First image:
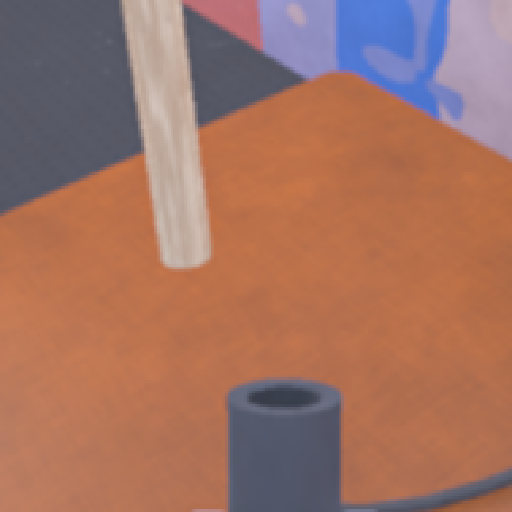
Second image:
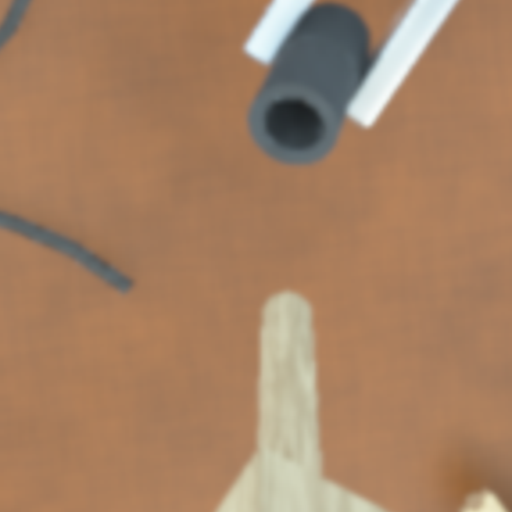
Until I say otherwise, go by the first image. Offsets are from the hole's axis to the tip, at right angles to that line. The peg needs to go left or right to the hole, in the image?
Right

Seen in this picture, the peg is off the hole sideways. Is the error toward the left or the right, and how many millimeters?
Toward the left, 15 mm

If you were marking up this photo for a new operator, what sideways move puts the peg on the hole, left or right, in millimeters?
Right, 15 mm

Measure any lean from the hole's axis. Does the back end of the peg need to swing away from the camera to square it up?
Yes

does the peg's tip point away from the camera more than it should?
yes

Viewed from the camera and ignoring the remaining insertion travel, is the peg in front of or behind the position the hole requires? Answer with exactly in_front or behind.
behind

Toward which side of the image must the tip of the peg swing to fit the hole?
Left

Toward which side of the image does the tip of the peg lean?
Right
